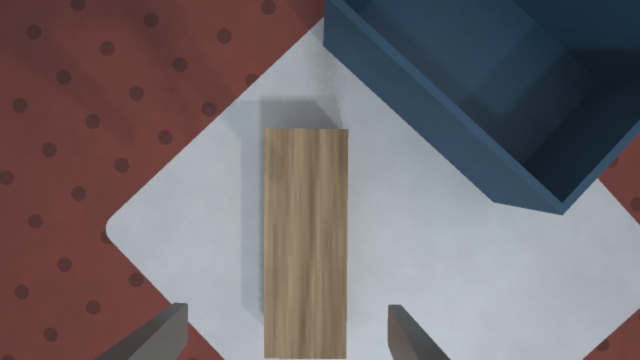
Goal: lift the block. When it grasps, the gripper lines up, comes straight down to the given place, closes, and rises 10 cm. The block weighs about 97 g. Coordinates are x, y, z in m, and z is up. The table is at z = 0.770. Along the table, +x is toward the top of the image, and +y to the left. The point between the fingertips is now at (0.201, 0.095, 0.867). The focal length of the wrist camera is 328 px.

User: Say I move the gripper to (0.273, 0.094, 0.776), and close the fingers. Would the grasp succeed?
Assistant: Yes

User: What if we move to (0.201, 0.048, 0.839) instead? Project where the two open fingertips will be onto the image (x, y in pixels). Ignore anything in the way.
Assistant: (326, 291) and (485, 292)

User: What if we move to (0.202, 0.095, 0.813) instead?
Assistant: (230, 269) and (365, 271)

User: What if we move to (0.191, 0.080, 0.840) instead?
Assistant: (250, 314) and (410, 316)
